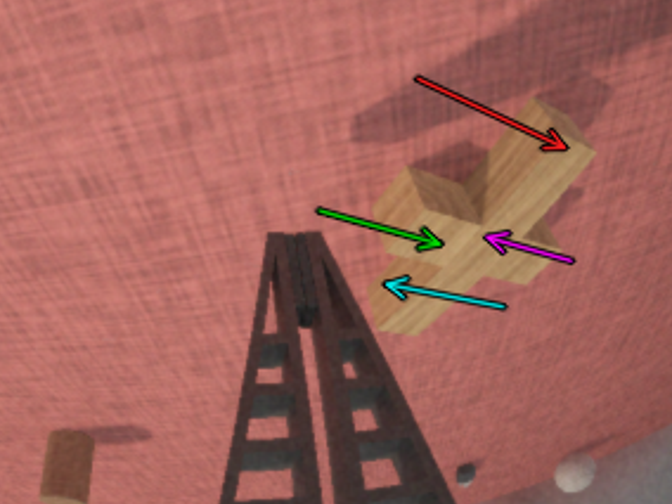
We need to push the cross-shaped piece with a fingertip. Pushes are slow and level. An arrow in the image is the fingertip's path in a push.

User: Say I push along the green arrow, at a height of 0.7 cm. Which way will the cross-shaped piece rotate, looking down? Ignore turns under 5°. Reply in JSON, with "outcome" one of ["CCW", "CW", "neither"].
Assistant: {"outcome": "CCW"}
